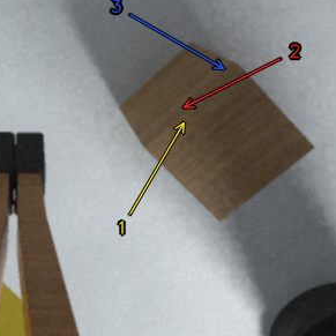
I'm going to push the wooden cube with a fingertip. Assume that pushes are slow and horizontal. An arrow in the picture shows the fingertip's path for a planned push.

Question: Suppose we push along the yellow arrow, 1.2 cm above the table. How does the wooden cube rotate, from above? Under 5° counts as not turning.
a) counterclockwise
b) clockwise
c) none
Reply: c
